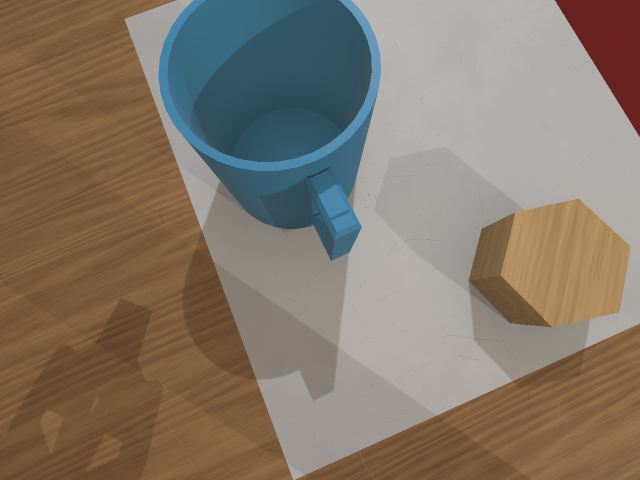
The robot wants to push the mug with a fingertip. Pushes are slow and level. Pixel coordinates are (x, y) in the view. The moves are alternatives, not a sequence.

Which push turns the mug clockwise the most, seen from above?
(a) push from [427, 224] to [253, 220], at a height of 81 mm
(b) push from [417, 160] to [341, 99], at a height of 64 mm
(a)
